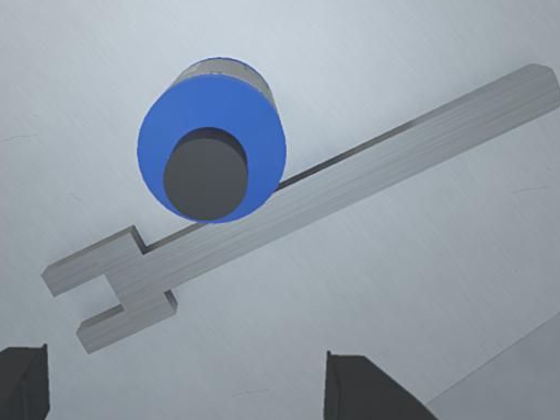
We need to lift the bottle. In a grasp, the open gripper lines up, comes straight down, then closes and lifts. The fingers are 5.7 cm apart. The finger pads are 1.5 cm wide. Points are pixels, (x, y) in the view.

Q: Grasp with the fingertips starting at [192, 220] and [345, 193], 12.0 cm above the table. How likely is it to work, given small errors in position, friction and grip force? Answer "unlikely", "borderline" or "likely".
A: unlikely
